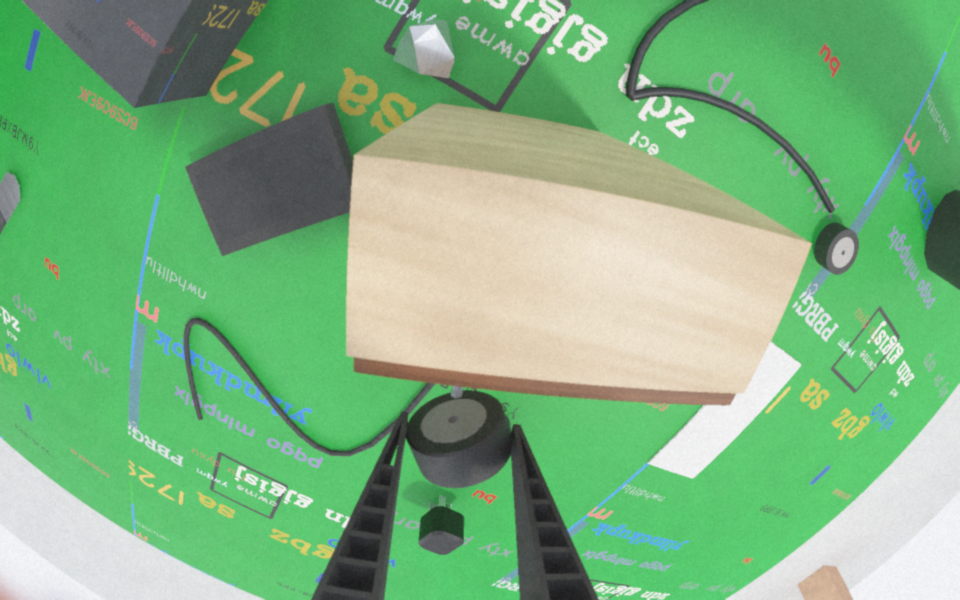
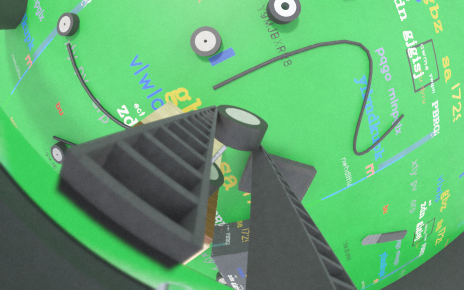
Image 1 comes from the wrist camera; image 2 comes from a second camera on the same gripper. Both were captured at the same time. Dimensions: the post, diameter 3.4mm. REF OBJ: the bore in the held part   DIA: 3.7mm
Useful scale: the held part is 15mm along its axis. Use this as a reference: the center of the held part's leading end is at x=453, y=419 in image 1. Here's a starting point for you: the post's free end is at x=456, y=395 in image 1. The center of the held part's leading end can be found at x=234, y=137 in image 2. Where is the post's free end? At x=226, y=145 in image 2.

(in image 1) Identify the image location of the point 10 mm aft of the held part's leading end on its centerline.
x=461, y=442

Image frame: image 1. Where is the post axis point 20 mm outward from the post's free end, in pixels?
x=448, y=440

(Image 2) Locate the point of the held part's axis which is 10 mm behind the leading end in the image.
x=240, y=123

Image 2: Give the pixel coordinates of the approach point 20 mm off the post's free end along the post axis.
x=247, y=122

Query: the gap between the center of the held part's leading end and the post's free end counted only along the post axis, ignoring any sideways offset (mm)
8.1

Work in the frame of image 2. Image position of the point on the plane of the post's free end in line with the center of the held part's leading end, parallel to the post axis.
x=226, y=146

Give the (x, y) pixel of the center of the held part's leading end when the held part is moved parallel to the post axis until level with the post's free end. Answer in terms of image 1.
x=456, y=400

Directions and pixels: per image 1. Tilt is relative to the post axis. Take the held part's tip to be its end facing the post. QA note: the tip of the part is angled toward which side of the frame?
Left

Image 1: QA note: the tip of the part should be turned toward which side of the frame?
Right

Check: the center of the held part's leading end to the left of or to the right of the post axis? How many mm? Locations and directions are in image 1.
0.3 mm right

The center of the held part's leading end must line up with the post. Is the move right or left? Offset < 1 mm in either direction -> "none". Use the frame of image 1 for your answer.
none

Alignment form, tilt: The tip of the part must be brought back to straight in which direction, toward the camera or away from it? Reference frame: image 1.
The tip must be brought back 2° toward the camera.

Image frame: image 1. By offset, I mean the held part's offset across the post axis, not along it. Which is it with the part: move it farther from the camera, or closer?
Move it farther from the camera, 2.3 mm.

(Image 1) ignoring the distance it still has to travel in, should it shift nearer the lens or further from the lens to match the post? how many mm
further from the lens, 2.3 mm
